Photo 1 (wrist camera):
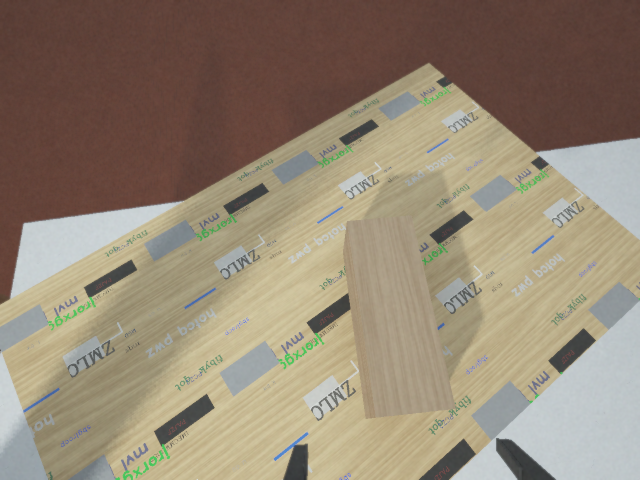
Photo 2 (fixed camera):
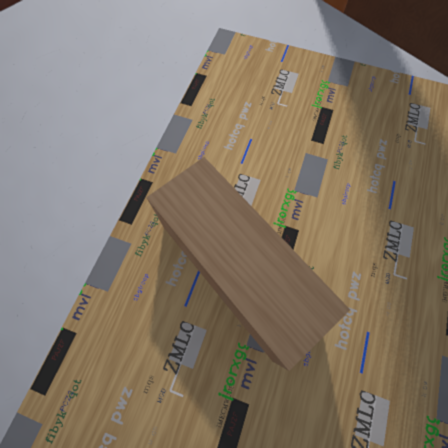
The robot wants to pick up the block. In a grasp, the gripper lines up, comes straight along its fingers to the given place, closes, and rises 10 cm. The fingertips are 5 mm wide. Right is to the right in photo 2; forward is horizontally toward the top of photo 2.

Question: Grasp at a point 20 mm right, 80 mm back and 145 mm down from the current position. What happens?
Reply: It's held firmly, and lifts cleanly.
